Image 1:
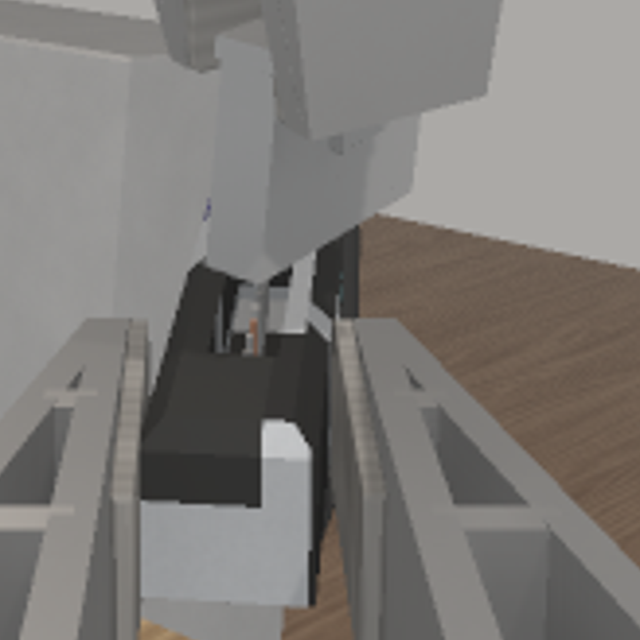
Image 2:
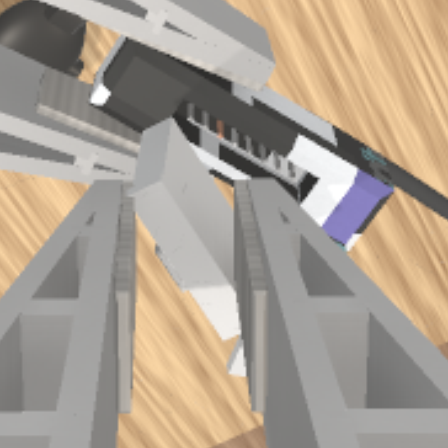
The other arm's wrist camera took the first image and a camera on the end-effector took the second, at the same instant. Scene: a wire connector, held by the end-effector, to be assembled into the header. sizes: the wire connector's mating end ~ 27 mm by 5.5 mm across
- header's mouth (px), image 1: (257, 285)
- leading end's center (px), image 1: (314, 229)
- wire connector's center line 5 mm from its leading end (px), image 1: (319, 178)
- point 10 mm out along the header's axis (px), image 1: (257, 188)
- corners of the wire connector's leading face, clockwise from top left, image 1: (205, 268), (361, 178), (411, 194), (259, 287)
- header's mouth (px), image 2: (242, 153)
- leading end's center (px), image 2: (199, 186)
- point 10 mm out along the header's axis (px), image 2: (244, 180)
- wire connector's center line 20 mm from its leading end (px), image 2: (193, 258)
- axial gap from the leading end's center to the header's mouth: 8 mm
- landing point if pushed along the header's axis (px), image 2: (199, 163)
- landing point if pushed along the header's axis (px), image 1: (313, 312)

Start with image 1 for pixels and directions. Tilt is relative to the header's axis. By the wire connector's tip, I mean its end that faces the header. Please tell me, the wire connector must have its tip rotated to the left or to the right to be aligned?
To the right.

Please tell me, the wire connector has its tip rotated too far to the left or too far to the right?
Too far to the left.

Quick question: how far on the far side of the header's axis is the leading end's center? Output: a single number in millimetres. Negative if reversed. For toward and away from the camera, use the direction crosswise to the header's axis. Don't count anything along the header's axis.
-6

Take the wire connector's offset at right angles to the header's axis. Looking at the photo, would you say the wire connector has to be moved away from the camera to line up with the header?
Yes

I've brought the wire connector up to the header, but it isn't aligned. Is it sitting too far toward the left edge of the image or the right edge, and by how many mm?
The right edge, 5 mm

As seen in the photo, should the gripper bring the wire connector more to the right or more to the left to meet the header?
It should bring it more to the left.

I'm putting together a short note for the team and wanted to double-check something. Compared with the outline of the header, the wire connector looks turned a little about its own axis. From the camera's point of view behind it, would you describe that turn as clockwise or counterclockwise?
Clockwise

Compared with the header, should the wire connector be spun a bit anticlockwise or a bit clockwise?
anticlockwise

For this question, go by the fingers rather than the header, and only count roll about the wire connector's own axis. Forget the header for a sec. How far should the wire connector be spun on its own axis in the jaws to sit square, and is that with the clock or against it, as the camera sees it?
30.3 degrees with the clock

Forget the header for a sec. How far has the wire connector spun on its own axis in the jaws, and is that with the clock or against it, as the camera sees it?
30.3 degrees against the clock
